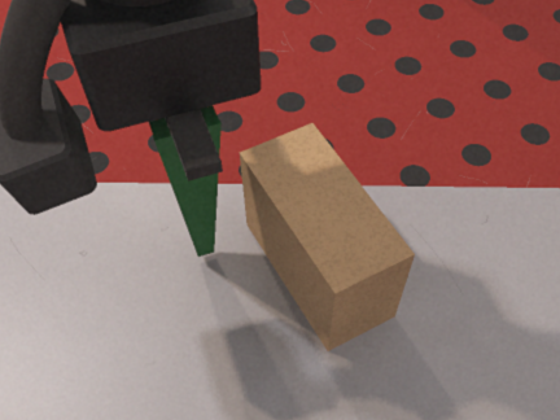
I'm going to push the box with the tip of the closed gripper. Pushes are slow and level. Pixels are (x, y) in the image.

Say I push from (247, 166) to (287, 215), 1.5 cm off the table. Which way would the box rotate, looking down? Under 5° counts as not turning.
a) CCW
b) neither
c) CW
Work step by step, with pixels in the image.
In the image, it goes mostly down.
The center of mass is at (320, 237). Projected to the push's height, it's at (319, 253).
The push's line passes through the center of mass.
Pushing down, through the center of mass, slides it with almost no turn.
Answer: b
